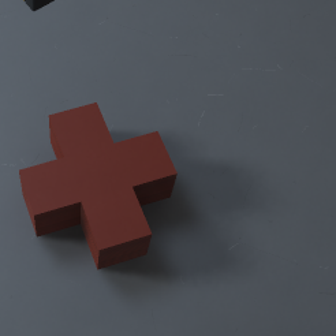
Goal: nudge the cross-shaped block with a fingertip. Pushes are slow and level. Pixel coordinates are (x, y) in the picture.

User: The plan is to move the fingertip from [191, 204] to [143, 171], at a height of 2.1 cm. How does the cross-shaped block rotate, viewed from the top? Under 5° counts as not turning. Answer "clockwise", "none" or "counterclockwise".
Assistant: counterclockwise
